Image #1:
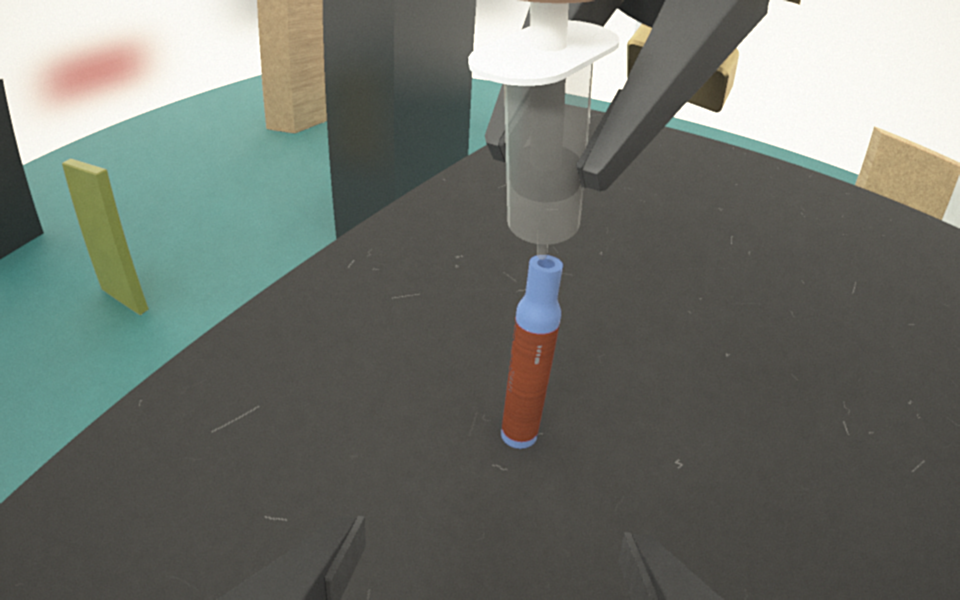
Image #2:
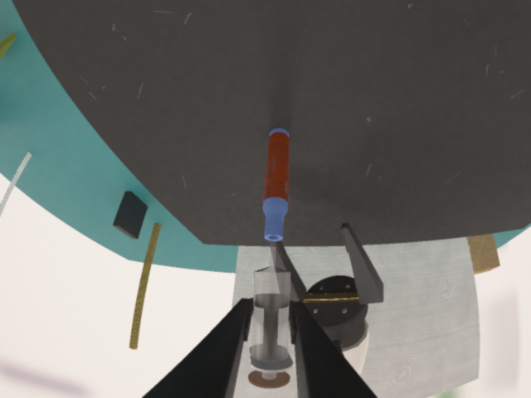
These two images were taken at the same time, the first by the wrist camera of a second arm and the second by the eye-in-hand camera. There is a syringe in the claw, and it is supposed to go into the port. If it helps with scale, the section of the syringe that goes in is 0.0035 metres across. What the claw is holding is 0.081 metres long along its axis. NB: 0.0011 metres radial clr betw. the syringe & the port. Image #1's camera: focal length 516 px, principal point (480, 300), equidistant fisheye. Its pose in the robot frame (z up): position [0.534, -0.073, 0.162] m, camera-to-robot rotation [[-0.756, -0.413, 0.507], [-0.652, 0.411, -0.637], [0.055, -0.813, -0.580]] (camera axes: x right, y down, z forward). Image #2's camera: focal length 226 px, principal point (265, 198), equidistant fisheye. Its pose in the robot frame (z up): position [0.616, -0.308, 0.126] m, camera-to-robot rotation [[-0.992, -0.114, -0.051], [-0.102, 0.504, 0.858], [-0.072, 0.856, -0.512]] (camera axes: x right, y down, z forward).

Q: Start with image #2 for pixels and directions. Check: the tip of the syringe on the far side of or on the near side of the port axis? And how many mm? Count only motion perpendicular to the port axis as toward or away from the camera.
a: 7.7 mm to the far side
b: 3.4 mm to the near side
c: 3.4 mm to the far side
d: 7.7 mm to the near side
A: c
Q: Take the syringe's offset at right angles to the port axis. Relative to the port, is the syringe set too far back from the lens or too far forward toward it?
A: Too far back from the lens, 3.4 mm.
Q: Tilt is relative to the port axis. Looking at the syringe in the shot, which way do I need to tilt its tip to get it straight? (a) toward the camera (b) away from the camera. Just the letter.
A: b
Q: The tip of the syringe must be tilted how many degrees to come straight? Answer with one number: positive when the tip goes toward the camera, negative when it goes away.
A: -14°
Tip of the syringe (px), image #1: (542, 256)
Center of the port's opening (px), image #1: (546, 263)
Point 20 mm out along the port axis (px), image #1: (554, 204)
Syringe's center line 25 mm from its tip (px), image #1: (545, 188)
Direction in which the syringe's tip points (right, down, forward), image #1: [0.05, 0.66, 0.75]
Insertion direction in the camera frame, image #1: [-0.05, 0.81, 0.58]
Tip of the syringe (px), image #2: (272, 246)
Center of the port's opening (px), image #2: (273, 237)
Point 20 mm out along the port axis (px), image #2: (271, 273)
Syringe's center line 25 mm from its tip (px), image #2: (271, 291)
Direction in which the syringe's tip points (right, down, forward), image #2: [0.02, -0.96, 0.28]
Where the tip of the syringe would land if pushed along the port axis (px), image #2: (273, 240)
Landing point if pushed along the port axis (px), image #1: (540, 267)
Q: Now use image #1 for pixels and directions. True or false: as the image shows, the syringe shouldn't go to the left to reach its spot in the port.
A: True
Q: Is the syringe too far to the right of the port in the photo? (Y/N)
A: N
